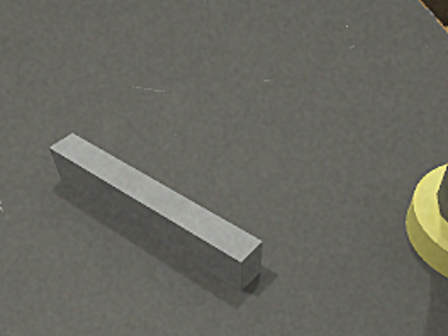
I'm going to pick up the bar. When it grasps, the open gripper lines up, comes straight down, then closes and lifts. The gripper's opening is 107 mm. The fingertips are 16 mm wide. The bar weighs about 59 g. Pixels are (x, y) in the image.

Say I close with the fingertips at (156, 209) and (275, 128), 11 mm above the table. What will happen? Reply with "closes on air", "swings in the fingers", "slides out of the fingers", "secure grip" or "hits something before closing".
hits something before closing
